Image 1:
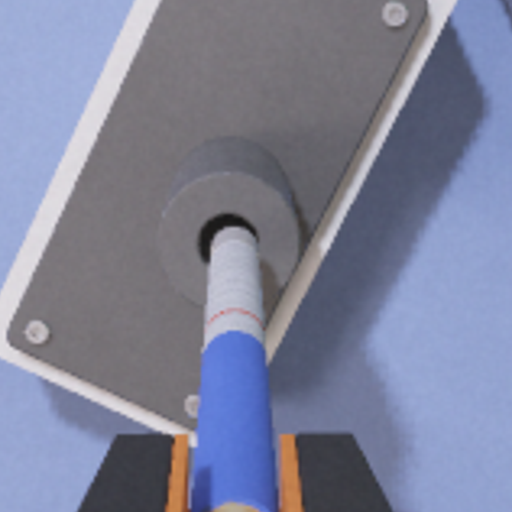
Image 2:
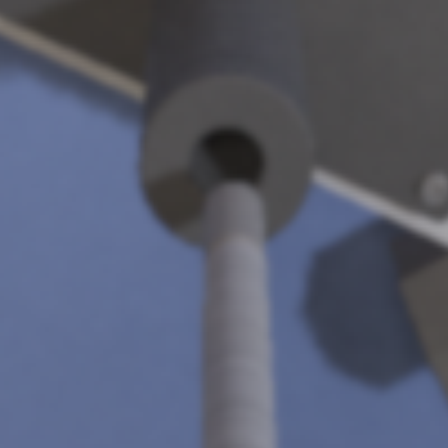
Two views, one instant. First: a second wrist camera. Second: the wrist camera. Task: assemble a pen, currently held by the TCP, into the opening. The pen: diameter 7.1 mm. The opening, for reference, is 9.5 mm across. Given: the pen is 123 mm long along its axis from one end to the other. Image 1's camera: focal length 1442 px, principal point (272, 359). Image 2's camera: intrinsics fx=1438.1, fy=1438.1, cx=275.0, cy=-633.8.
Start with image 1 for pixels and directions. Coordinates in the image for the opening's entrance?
(228, 244)
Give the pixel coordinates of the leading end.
(234, 248)
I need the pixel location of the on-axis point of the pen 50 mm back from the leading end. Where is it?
(234, 331)
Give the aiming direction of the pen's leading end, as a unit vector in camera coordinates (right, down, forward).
[-0.03, -0.27, 0.96]
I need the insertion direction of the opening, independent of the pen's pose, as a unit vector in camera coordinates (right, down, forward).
[-0.03, -0.27, 0.96]
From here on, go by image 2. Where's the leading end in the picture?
(233, 207)
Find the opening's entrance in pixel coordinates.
(226, 165)
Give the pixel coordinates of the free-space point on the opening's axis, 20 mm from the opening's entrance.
(227, 264)
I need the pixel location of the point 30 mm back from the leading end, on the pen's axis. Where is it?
(236, 382)
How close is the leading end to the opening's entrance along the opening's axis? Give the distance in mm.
7 mm
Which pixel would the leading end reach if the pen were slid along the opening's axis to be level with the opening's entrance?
(232, 172)
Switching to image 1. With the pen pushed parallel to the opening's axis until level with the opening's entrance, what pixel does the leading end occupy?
(234, 239)
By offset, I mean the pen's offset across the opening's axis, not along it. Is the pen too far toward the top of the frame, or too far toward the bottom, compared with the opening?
Too far toward the top
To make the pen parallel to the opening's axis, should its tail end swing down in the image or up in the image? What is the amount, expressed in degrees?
0 degrees
